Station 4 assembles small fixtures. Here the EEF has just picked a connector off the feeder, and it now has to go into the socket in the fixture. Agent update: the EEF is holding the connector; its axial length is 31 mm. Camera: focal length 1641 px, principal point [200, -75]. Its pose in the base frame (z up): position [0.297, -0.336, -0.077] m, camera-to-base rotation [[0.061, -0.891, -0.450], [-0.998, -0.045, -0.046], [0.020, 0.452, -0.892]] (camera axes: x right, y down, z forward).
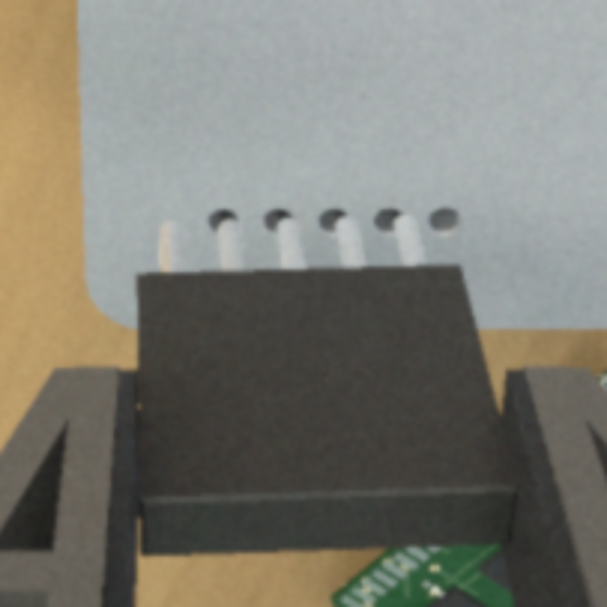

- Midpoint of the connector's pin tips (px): [288, 227]
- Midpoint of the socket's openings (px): [333, 222]
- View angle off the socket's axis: 38 deg
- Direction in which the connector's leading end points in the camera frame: [-0.04, -0.51, 0.86]
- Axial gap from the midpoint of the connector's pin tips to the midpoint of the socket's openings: 7.0 mm
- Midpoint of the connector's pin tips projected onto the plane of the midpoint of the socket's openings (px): [283, 179]
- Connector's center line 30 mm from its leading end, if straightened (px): [317, 489]
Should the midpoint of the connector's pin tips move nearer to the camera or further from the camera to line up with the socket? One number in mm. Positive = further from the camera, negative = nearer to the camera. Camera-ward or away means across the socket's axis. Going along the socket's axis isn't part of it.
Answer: +5.5
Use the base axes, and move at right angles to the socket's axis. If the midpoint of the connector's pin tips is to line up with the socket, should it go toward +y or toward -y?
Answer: -y
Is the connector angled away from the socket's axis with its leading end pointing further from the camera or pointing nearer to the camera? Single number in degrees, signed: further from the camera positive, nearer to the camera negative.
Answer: -4
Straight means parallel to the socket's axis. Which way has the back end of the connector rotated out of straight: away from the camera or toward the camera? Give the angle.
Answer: Away from the camera, 4°
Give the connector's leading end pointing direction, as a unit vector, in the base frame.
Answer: [0.06, 0.03, -1.00]
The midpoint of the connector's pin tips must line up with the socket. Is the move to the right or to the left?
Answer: Right
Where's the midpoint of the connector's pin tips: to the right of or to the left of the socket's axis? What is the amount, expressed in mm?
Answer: Left, 4.0 mm
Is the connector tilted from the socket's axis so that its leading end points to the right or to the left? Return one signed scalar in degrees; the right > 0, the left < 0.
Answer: -1
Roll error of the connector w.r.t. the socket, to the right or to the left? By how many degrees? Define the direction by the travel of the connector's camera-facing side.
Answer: 0 deg
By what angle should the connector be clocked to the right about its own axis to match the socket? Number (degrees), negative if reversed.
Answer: 0
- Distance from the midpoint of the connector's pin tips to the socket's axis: 6.8 mm
